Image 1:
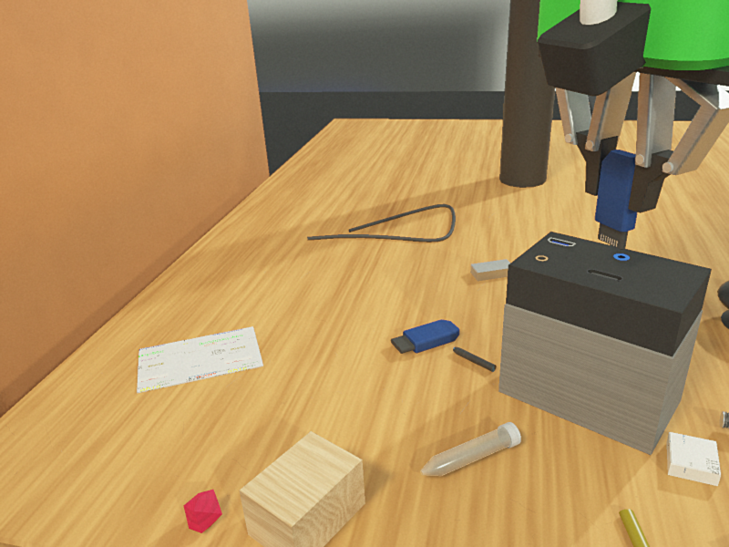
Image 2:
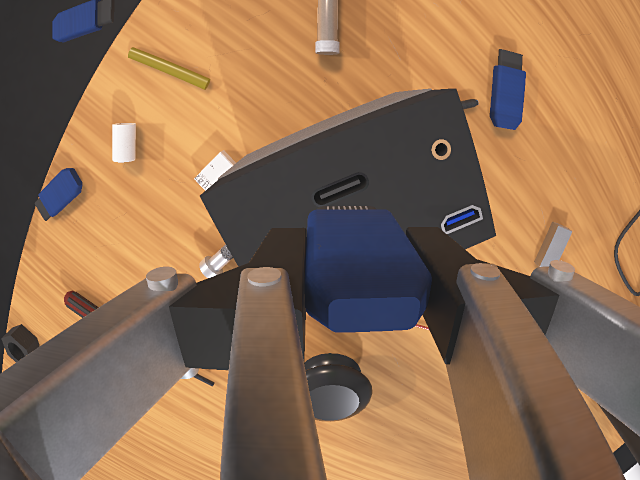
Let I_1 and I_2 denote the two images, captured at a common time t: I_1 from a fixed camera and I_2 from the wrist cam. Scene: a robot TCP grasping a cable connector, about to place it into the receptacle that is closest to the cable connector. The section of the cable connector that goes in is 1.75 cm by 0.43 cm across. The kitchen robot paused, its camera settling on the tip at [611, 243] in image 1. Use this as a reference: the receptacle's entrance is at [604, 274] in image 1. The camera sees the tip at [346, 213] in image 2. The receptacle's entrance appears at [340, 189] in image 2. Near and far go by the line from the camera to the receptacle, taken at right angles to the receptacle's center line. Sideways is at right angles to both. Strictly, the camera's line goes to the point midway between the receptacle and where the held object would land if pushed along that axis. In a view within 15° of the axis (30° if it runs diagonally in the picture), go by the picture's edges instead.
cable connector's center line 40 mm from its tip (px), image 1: [622, 171]
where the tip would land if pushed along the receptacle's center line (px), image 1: [606, 273]
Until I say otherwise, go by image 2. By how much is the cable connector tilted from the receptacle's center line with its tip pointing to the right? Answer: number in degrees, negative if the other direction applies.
0.0
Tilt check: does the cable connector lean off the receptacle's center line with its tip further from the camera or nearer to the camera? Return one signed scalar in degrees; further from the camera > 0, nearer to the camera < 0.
0.0
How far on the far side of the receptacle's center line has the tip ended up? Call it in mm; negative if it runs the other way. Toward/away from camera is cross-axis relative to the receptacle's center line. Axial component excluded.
2
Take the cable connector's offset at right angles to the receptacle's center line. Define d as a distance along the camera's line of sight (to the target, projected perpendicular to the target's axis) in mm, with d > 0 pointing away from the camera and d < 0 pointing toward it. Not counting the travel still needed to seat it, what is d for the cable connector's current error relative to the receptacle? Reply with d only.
2
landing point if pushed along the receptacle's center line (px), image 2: [341, 196]
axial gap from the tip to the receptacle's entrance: 18 mm
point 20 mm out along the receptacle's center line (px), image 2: [345, 207]
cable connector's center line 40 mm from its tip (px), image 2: [366, 284]
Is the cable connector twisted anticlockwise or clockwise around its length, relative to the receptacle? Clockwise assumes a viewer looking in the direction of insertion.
clockwise
